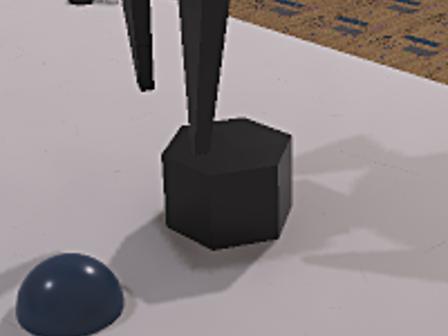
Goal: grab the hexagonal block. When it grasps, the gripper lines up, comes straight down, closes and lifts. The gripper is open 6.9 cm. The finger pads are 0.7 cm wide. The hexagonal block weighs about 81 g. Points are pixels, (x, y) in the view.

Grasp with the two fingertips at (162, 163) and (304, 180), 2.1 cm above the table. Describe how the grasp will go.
It's held firmly, and lifts cleanly.
